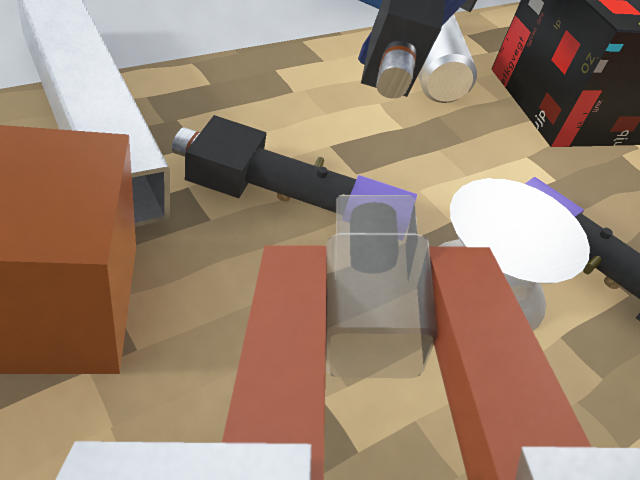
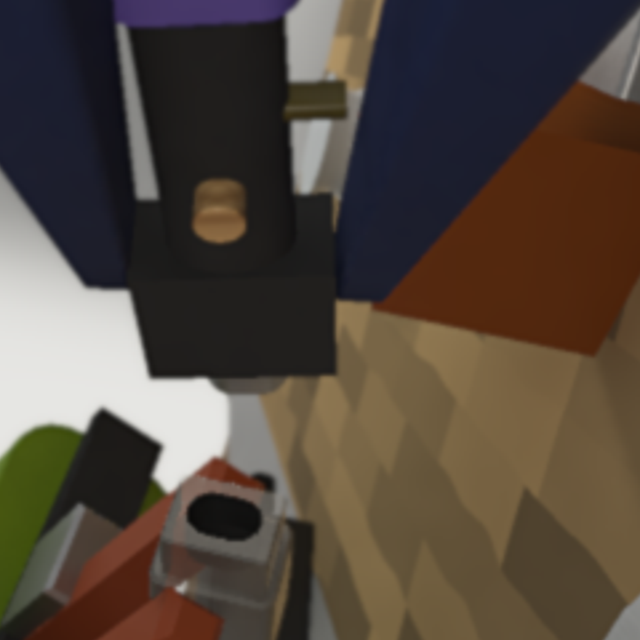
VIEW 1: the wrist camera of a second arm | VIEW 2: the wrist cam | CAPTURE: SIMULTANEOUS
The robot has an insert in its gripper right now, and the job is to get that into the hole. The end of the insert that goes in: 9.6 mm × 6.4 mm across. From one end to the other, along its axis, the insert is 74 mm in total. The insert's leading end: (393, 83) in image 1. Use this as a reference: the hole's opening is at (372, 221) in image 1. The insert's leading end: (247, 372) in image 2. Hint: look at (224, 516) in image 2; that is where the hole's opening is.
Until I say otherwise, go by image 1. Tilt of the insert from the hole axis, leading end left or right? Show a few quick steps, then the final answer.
Leading end at (393, 83)
20 mm back along its center line: (406, 14)
If it were straight, that would be at (389, 19)
The difference has a component of 17.1 px right
At about 4.63 px/mm, that's 17.1 / 4.63 = 3.7 mm
Its rear end leans asin(3.7 / 20) = 11° that way, so its leading end points left
=> Left
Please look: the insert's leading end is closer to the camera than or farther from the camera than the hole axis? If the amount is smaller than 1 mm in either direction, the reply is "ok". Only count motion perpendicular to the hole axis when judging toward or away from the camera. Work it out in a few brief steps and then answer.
Image 1: leading end at (393, 83), hole at (372, 221)
Image 2: leading end at (247, 372), hole at (224, 516)
Let g be the gap along the axis, d the offset away from image 1's camera, and s the offset to the right in image 1
s ≈ 5.2 mm
In image 1 it looks 27.6 mm out along the axis: 0.83 g - 0.56 d + 0.02 s = 27.6
In image 2 it looks 1.8 mm across the axis (right is positive): 0.95 d - 0.32 s = 1.8
Solving: g = 35.6 mm, d = 3.6 mm
=> Farther
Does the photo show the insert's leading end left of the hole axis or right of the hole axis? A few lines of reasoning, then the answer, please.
Leading end at (393, 83), hole at (372, 221)
Gap along the axis ≈ 35.7 mm
Pushed straight in, it lands at (404, 231)
Its miss has a component of 30.9 px right
Scale that way ≈ 5.97 px/mm
Offset = 30.9 / 5.97 = 5.2 mm
=> Right
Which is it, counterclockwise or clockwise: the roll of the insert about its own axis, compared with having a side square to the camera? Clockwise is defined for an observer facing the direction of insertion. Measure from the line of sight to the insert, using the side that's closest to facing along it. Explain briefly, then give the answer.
Across its leading end, its midline runs from (379, 79) to (408, 87)
Square to the camera, that would run from (378, 81) to (408, 85)
So it's rolled about 11° counterclockwise
=> Counterclockwise
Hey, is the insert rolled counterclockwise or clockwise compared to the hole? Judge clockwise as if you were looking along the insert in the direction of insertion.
Counterclockwise
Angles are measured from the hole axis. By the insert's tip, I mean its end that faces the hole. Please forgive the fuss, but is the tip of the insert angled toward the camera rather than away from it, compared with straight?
No
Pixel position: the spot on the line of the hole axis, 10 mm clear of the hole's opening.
(370, 173)
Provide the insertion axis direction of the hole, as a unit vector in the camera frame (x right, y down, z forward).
[-0.01, 0.84, -0.54]
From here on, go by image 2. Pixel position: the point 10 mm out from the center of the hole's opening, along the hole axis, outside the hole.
(226, 471)
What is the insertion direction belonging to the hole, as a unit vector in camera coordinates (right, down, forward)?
[-0.02, 0.72, 0.70]
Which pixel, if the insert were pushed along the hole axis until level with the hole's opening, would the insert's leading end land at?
(236, 553)
